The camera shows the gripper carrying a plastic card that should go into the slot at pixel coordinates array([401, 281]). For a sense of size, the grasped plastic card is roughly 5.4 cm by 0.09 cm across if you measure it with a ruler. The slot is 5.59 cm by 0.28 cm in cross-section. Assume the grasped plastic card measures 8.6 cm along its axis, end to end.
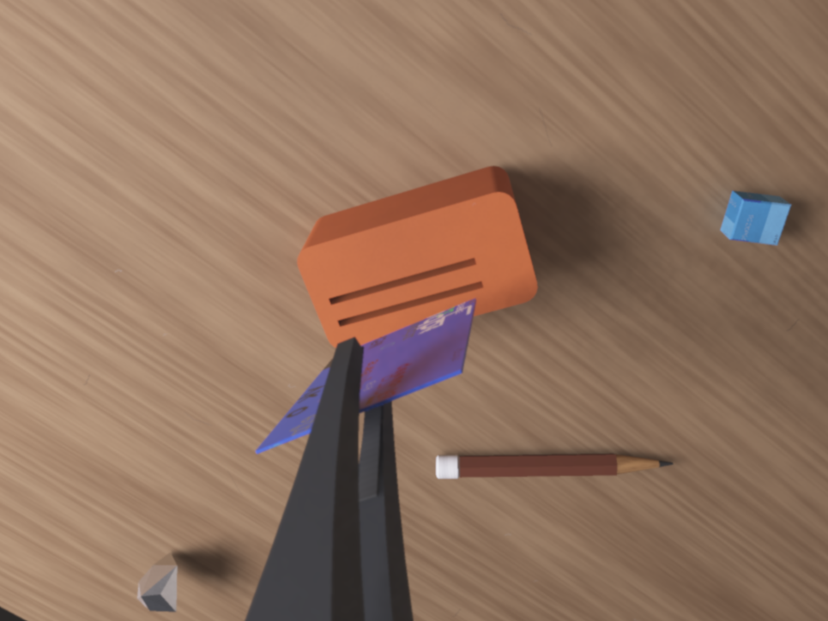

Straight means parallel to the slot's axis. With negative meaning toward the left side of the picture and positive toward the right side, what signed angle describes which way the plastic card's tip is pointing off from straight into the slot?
+6°
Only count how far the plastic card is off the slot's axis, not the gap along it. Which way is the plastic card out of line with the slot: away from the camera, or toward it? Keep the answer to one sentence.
It is out of line away from the camera.
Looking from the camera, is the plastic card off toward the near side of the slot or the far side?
Far side
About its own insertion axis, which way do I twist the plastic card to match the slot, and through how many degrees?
Clockwise, through 7 degrees.
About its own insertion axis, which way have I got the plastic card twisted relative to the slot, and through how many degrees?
Counterclockwise, through 7 degrees.
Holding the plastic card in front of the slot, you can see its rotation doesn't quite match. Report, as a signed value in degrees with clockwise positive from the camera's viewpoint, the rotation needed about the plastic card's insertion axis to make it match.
+7 degrees
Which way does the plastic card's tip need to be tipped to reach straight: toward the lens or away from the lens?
Toward the lens, by 12°.
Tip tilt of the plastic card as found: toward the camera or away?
As found, the tip is tilted 12° away from the camera.
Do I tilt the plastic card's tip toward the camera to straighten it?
Yes.
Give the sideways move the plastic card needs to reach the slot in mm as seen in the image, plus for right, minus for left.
-3.3 mm
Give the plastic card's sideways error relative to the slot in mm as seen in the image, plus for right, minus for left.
+3.3 mm
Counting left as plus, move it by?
3.3 mm
